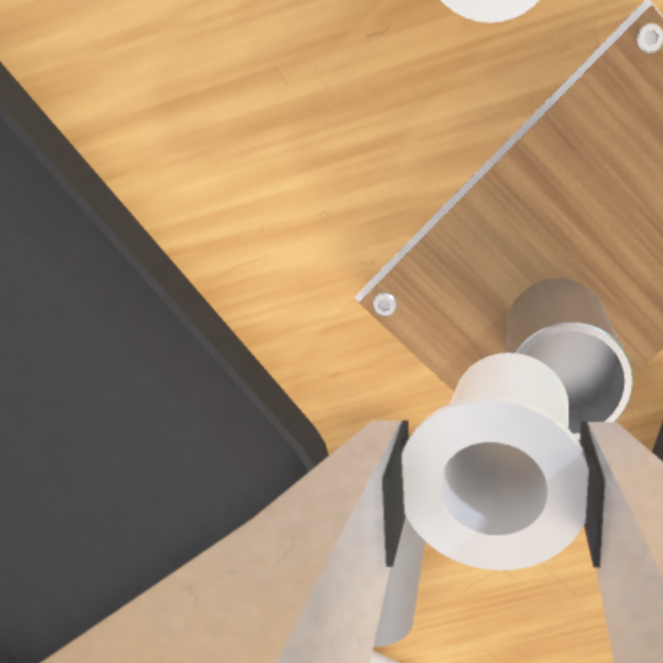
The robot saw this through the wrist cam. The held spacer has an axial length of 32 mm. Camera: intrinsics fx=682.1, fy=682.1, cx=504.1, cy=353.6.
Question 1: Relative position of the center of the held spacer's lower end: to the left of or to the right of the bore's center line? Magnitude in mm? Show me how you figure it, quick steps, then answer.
Leading end at (510, 406), bore at (569, 384)
Gap along the axis ≈ 10.3 mm
Pushed straight in, it lands at (510, 388)
Its miss has a component of 59.0 px left
Scale that way ≈ 4.42 px/mm
Offset = 59.0 / 4.42 = 13.3 mm
=> Left, 13.3 mm
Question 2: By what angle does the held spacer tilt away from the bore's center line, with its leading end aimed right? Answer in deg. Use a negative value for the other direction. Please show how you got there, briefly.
Leading end at (510, 406)
30 mm back along its center line: (494, 482)
If it were straight, that would be at (511, 476)
The difference has a component of 16.9 px left
At about 5.83 px/mm, that's 16.9 / 5.83 = 2.9 mm
Its tail end leans asin(2.9 / 30) = 6° that way, so its leading end points right
=> +6
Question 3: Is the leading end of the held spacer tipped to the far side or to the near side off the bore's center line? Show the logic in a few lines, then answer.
If it were straight, the held spacer would be seen about 23° from end-on
It's seen about 26° from end-on
Its tail end leans 26 - 23 = 3° to the far side, so its leading end points to the near side
=> Near side
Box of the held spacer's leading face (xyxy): [454, 353, 568, 457]
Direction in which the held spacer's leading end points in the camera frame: [0.10, -0.36, 0.93]
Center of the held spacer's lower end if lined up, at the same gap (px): (573, 402)
